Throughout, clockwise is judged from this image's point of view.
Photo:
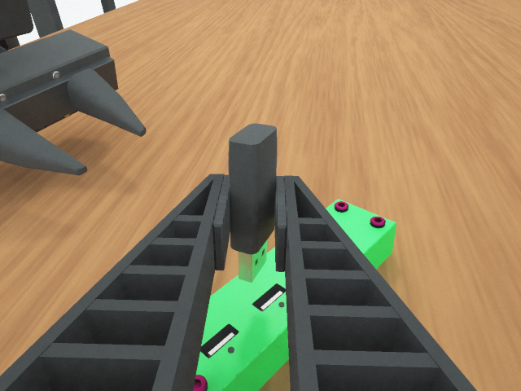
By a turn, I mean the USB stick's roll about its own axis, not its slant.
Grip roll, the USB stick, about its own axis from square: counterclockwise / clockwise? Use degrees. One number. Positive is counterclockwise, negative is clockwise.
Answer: -22
